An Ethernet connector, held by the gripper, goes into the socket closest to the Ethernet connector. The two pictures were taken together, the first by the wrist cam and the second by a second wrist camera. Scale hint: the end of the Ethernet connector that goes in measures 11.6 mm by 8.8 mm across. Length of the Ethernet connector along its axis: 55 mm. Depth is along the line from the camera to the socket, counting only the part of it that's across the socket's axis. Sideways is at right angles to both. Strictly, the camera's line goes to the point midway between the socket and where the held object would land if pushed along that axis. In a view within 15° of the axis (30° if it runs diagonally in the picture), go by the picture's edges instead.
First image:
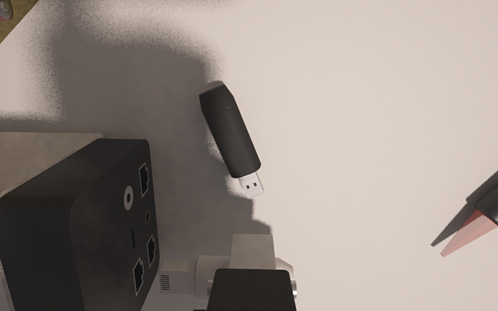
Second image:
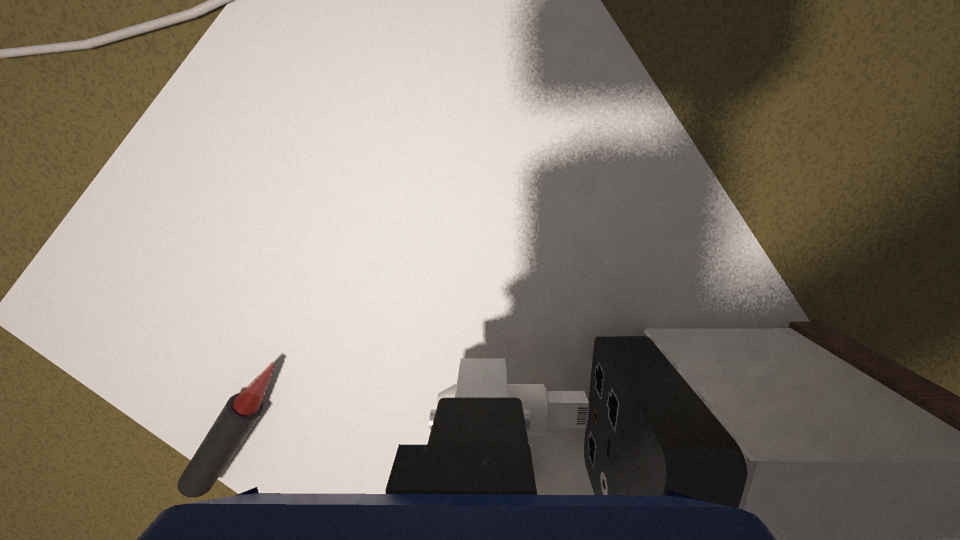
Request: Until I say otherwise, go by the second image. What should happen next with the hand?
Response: It's lined up and straight, so slide it straight in.
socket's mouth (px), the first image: (138, 276)
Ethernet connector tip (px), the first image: (161, 276)
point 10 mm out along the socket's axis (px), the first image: (161, 276)
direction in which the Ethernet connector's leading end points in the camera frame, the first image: [-1.00, -0.02, 0.01]
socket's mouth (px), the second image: (613, 409)
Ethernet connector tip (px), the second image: (585, 409)
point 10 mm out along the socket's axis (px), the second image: (586, 409)
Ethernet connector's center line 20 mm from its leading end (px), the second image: (532, 409)
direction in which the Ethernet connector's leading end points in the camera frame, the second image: [1.00, 0.00, -0.02]
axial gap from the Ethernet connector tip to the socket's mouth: 10.2 mm
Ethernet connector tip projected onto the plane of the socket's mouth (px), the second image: (613, 409)
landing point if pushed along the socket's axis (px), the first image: (138, 276)
